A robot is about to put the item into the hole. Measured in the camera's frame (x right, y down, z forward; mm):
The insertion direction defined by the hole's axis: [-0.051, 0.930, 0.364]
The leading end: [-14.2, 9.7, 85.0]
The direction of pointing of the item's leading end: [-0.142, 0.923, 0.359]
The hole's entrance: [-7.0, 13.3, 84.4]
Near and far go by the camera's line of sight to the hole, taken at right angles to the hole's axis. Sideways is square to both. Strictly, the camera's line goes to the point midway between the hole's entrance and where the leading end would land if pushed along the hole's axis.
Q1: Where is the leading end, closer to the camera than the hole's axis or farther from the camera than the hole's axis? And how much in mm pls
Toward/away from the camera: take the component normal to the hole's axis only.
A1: farther, 2.6 mm
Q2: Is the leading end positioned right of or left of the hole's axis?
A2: left
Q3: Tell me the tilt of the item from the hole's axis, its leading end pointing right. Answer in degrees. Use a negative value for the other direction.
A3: -5
